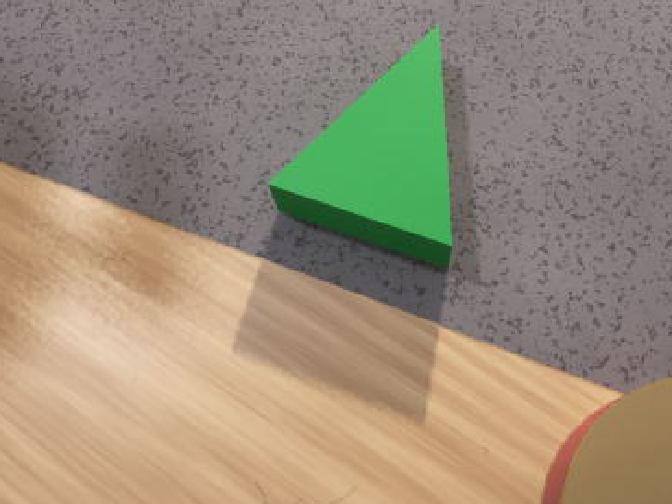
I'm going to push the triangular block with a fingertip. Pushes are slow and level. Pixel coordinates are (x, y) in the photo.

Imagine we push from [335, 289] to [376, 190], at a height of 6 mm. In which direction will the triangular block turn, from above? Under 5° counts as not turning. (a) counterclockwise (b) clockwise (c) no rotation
c
